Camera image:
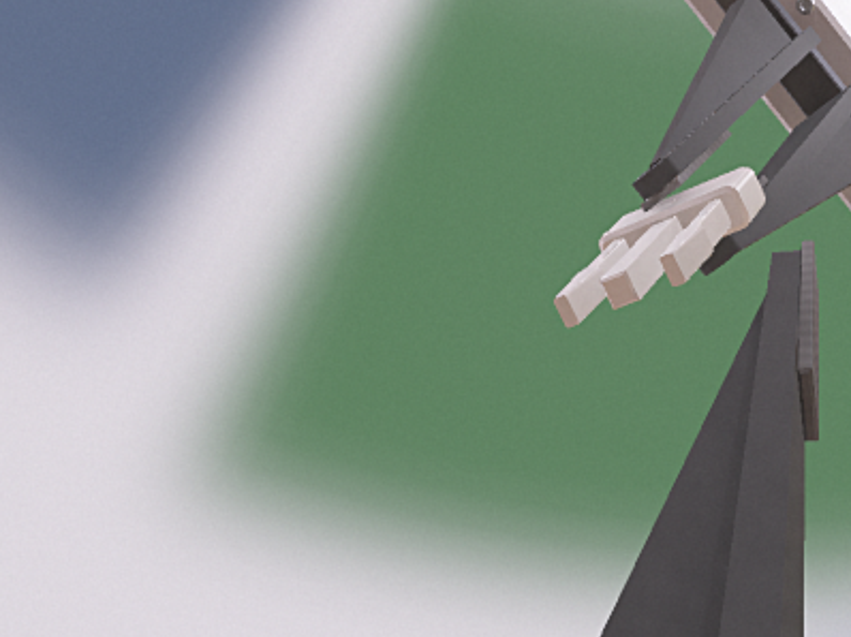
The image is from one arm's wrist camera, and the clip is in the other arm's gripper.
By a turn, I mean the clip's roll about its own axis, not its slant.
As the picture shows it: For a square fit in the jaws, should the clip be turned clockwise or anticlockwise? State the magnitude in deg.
14 degrees anticlockwise
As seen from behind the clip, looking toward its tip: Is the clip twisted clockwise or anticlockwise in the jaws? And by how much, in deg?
14 degrees anticlockwise
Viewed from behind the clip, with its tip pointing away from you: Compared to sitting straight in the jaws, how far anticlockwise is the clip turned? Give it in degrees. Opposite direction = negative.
14
